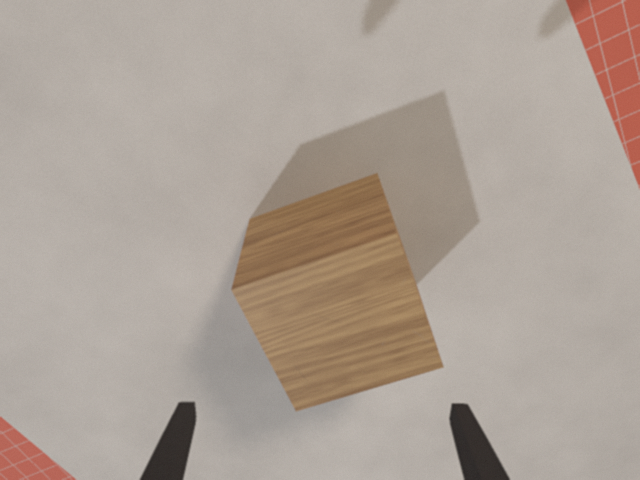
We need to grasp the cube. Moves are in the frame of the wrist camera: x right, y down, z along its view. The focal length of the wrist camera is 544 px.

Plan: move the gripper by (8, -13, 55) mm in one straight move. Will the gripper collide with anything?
No.
